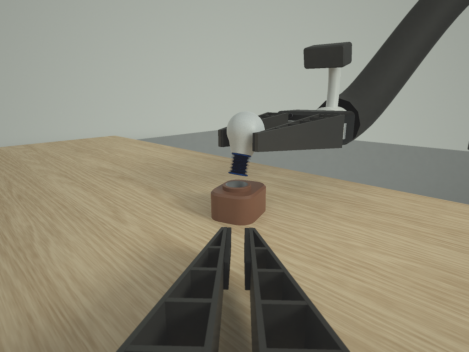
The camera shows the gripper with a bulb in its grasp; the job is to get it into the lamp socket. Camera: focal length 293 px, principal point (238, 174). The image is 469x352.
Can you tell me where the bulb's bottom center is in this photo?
(237, 174)
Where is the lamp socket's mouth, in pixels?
(236, 184)
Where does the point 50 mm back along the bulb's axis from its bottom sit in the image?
(248, 113)
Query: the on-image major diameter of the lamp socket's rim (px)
22 px
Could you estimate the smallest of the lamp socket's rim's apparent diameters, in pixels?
6 px
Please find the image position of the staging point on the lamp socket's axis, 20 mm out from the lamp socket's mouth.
(236, 159)
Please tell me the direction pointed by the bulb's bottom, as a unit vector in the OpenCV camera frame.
[-0.17, 0.98, 0.03]
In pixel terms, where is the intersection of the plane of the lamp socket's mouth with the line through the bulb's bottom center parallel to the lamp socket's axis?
(238, 183)
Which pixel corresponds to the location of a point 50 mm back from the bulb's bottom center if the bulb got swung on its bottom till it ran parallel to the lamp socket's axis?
(237, 111)
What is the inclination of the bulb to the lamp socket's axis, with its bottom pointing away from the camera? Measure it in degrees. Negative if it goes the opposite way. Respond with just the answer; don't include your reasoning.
-13
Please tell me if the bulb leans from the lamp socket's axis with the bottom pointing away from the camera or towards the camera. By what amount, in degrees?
towards, 13°
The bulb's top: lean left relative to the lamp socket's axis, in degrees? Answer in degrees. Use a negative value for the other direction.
-10
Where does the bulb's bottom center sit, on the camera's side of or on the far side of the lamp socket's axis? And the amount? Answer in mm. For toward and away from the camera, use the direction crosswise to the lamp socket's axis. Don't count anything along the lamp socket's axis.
Hard to tell from this view: somewhere between 5 mm to the camera's side and 7 mm to the far side. A closer look or another angle would help.
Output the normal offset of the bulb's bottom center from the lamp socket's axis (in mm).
2 mm
